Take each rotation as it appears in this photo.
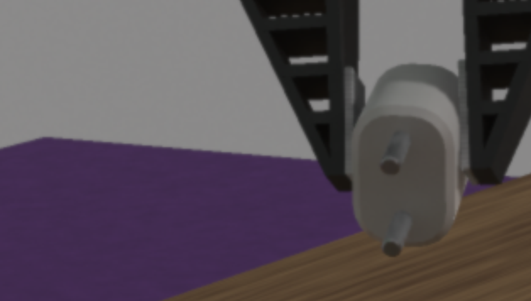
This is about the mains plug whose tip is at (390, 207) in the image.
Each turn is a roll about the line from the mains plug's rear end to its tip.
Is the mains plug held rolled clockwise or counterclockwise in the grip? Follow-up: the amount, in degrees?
Clockwise, 6 degrees
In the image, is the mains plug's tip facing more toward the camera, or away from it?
Toward
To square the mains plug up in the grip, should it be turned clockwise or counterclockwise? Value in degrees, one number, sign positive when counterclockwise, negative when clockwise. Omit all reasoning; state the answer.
6
